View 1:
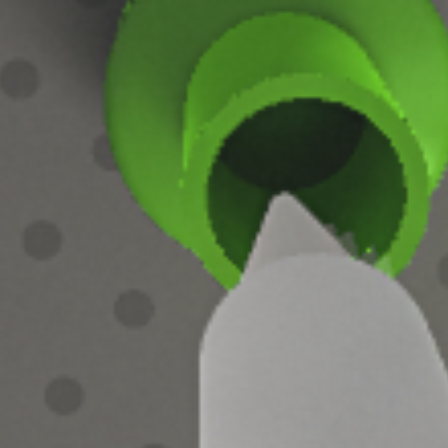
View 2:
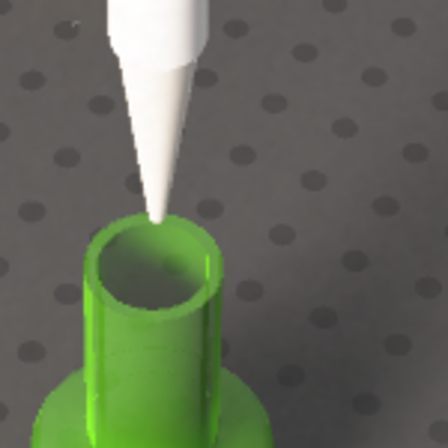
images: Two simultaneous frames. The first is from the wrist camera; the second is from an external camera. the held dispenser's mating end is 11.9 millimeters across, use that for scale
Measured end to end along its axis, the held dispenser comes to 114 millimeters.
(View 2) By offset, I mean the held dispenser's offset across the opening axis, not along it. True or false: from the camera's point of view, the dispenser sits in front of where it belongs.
False
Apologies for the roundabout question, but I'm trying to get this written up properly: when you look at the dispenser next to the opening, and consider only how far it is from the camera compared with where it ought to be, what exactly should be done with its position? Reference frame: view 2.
Move it closer to the camera
